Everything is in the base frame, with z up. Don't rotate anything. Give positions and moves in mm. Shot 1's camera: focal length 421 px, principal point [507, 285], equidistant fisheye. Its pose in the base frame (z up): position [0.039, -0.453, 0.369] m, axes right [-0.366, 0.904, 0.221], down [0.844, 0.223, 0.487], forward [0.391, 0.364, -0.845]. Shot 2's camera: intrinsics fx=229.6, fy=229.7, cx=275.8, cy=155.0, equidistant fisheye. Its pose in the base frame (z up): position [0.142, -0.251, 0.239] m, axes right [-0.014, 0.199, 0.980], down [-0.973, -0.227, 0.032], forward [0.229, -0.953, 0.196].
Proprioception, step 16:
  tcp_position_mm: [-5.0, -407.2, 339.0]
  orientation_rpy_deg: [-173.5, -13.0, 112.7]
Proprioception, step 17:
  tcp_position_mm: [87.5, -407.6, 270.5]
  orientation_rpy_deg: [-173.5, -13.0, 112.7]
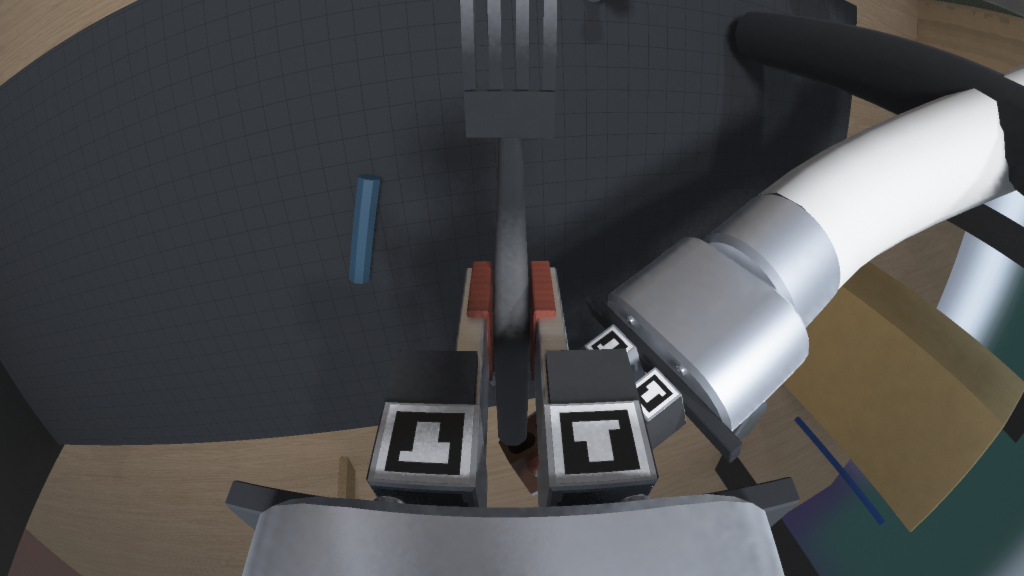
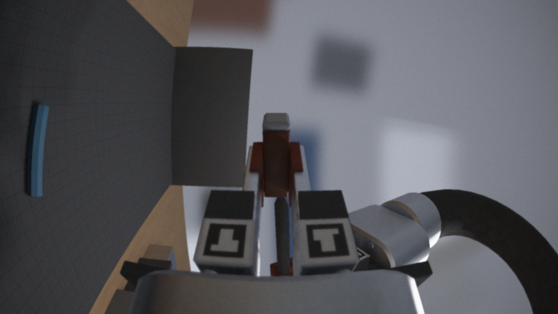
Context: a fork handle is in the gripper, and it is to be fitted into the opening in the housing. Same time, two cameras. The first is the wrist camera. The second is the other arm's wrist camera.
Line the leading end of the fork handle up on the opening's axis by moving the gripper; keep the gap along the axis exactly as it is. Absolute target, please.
[85.7, -406.1, 267.3]
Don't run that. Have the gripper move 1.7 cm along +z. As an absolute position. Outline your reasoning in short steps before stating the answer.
Now at [87.5, -407.6, 270.5]
Move by [0.0, 0.0, 17.0]
x: 87.5 + 0.0 = 87.5
y: -407.6 + 0.0 = -407.6
z: 270.5 + 17.0 = 287.5
Final answer: [87.5, -407.6, 287.5]
